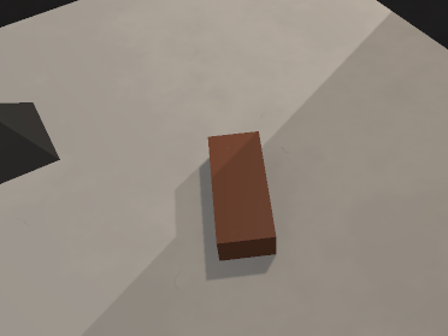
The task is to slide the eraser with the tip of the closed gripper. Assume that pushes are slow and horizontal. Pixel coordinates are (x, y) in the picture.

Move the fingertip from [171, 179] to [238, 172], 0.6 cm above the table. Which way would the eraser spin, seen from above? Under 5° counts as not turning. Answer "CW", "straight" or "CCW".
CW
